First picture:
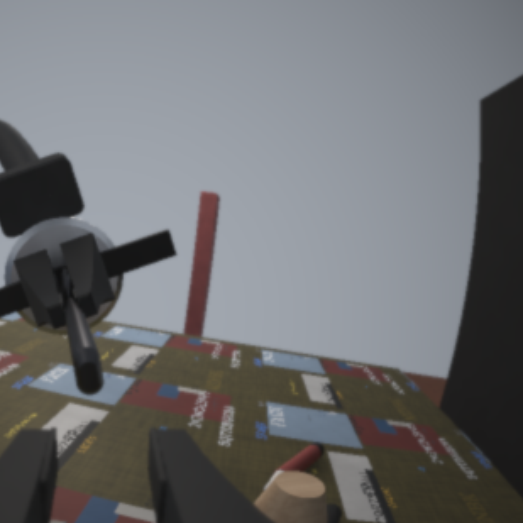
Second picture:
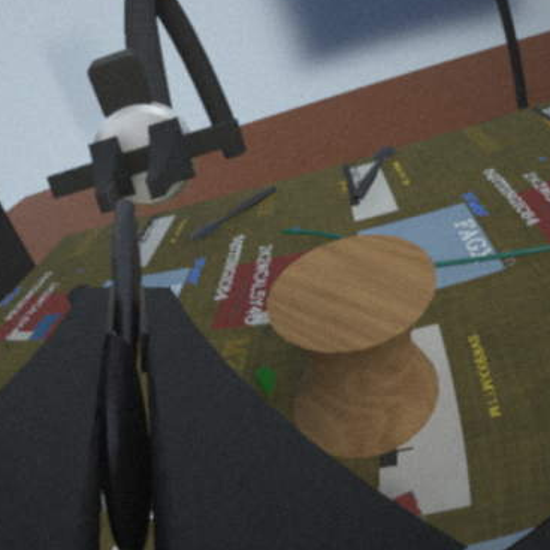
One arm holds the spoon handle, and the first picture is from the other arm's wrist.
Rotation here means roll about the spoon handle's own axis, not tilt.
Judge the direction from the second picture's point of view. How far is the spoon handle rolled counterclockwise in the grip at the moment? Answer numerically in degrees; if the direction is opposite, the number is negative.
11

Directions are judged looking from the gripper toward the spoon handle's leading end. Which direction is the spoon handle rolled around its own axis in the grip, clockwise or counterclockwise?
counterclockwise
